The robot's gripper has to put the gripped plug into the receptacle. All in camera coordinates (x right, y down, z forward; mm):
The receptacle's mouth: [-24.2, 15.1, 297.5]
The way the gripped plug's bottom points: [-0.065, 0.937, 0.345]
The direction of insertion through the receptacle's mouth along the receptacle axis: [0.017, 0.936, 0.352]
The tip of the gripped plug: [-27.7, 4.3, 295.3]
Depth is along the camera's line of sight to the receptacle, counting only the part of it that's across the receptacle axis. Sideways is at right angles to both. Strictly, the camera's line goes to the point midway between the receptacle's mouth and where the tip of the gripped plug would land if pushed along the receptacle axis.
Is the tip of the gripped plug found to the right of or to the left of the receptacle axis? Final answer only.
Left

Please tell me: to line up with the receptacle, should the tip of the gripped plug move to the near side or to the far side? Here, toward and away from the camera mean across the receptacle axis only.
Near side

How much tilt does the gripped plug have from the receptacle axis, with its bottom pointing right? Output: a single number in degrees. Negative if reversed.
-5
